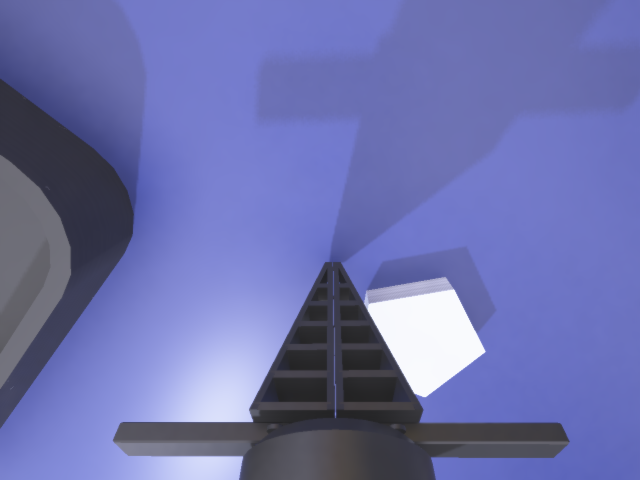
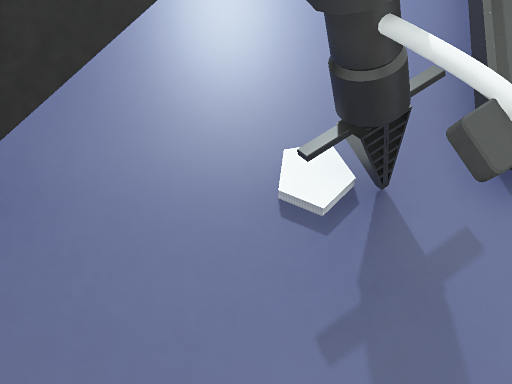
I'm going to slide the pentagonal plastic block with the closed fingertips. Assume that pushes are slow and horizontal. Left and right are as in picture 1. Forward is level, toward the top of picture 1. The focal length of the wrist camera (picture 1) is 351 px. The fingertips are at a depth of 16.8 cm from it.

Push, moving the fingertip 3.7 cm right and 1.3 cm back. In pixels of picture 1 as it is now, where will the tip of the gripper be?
(408, 293)

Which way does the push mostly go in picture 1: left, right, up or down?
right

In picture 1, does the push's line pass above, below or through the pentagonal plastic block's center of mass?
Above it

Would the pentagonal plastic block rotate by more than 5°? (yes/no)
yes
